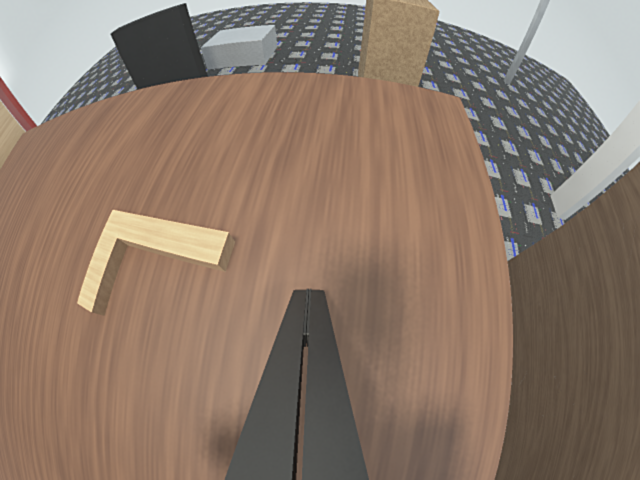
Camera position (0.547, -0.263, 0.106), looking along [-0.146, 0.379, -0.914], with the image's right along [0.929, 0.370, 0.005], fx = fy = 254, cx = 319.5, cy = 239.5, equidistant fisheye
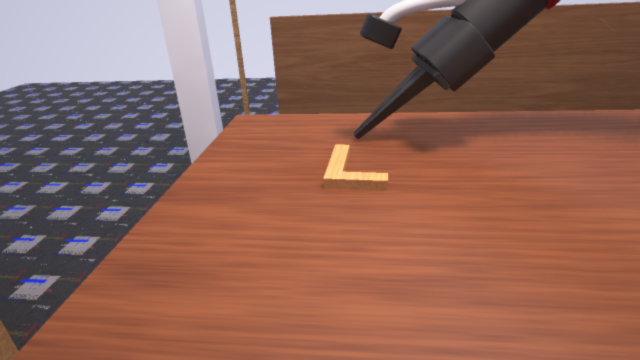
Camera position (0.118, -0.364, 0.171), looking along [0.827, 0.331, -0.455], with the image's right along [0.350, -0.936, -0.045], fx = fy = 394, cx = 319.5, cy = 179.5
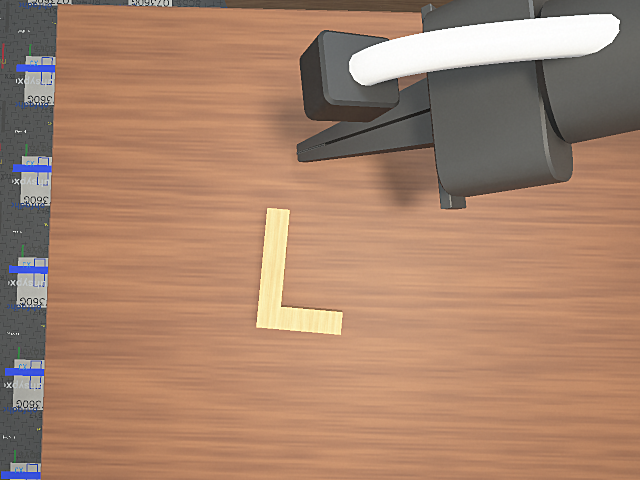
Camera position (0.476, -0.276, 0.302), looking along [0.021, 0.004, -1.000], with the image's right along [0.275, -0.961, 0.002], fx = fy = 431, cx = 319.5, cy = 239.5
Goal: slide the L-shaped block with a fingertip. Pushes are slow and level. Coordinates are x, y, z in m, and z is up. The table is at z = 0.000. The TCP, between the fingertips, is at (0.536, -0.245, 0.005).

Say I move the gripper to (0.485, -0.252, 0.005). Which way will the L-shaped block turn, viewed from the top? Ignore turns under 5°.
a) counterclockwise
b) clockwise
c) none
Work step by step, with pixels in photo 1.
The push goes from (309, 294) to (199, 265).
In photo 1, it goes mostly left.
The center of mass is at (137, 250).
The push's line passes through the center of mass.
Pushing left, through the center of mass, slides it with almost no turn.
Answer: c

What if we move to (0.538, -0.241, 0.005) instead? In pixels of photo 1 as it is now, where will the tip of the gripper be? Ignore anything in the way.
(317, 288)
